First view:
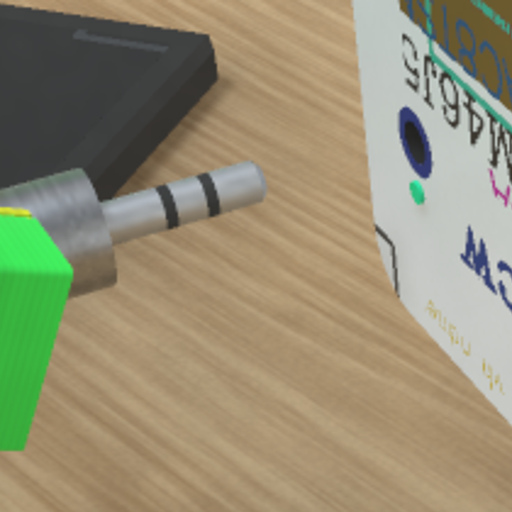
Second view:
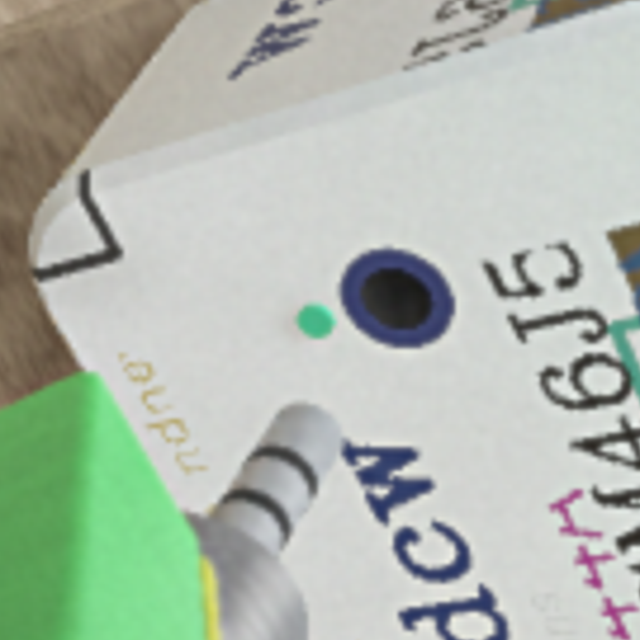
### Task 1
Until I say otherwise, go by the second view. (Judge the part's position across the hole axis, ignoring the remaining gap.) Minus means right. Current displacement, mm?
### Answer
0.7 mm

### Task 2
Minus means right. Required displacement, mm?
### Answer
-0.7 mm

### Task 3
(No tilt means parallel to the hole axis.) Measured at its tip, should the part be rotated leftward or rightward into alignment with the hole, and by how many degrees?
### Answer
Leftward, 2°

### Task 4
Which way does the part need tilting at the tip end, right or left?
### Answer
Left

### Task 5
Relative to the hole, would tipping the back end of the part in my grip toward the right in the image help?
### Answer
Yes

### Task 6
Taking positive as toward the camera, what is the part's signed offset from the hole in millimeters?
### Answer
+1.1 mm

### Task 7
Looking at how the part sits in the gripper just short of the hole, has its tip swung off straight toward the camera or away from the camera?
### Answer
Its tip has swung 2° away from the camera.

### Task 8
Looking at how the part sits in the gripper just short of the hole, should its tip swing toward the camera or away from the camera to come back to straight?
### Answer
Its tip should swing 2° toward the camera.
